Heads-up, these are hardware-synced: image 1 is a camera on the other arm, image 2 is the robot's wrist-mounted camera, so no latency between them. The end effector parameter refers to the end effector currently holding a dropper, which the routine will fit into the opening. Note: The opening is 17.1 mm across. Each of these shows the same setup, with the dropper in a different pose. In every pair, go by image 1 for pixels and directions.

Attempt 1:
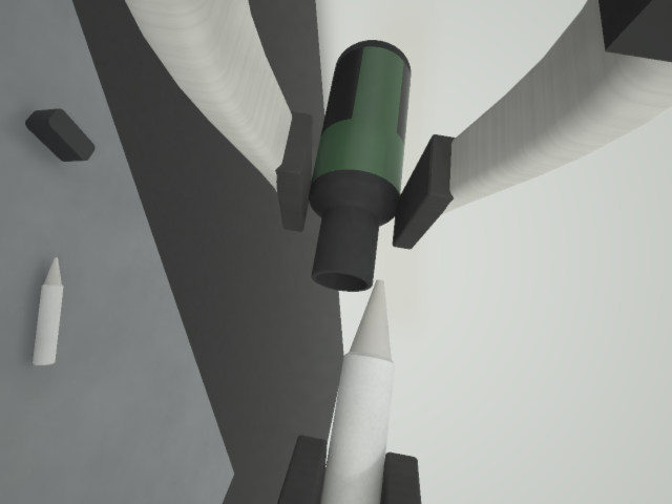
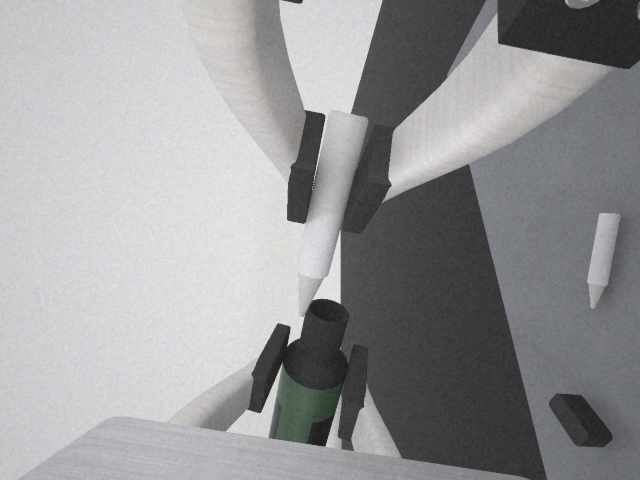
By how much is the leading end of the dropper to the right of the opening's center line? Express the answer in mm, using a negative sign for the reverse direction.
11.9
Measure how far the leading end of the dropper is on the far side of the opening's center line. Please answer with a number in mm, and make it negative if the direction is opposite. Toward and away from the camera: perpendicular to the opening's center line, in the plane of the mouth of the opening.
-10.4
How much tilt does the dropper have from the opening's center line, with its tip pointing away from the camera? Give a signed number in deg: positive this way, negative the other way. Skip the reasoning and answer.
0
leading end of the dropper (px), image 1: (380, 281)
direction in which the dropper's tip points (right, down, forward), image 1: [0.19, -0.91, 0.37]
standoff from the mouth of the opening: 1.4 mm

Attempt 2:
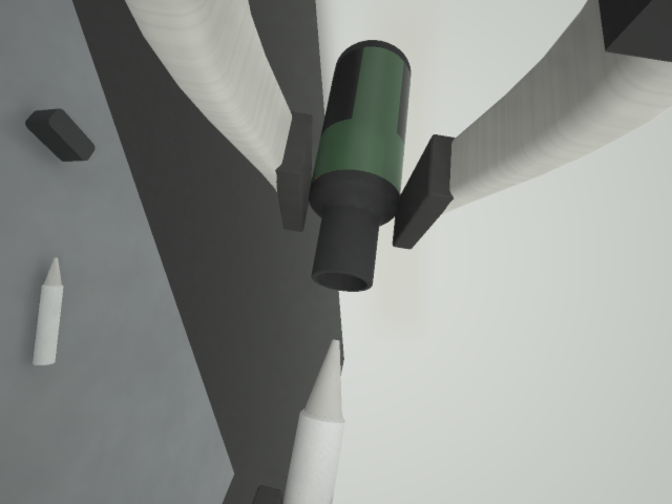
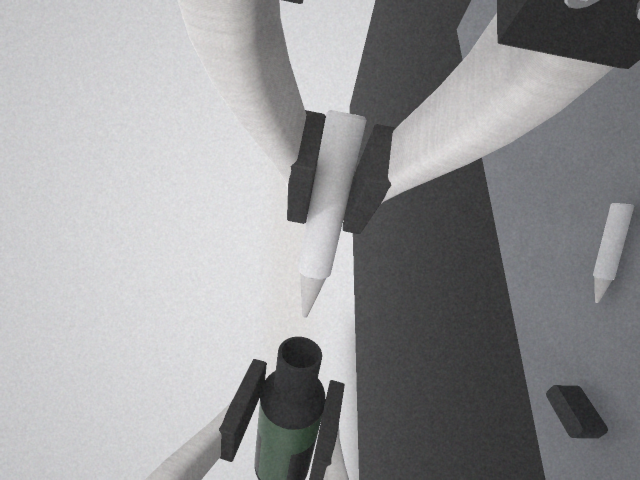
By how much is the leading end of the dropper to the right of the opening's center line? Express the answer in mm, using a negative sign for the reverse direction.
1.0
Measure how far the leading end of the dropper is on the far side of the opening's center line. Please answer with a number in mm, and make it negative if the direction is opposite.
4.4
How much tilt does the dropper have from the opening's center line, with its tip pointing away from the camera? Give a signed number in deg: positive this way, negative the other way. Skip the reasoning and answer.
-7
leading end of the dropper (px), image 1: (336, 340)
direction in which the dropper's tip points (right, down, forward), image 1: [0.19, -0.95, 0.25]
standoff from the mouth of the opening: 18.2 mm

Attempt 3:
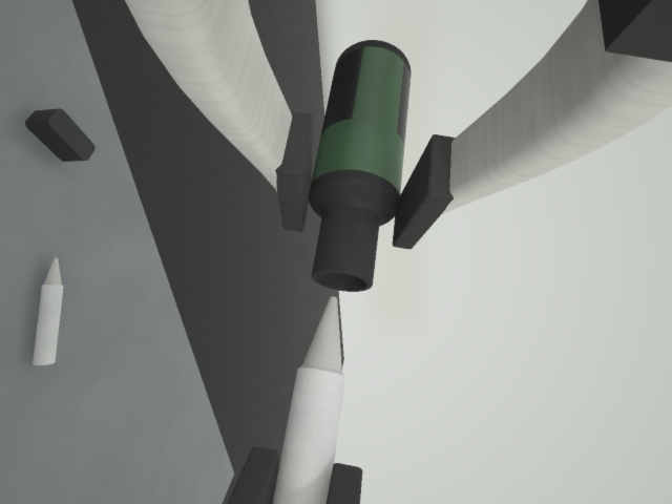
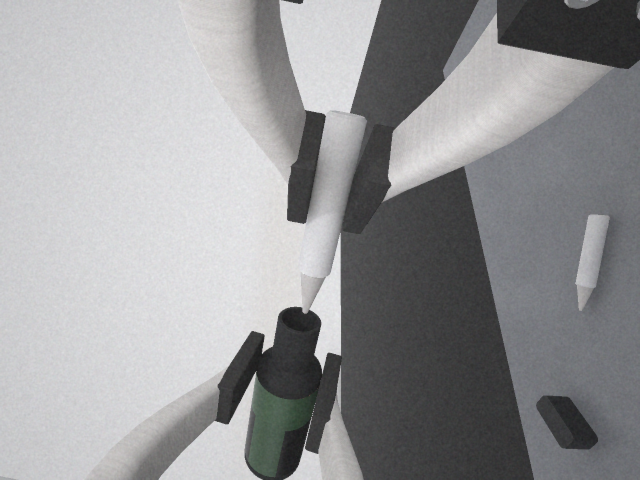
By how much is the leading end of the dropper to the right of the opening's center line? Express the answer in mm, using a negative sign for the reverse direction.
-1.8
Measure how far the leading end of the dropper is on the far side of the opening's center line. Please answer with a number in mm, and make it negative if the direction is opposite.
-2.2
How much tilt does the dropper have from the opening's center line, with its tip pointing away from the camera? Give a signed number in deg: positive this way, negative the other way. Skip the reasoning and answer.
3
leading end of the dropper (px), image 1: (333, 297)
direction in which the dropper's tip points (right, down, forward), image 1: [0.16, -0.89, 0.42]
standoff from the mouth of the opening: 6.3 mm
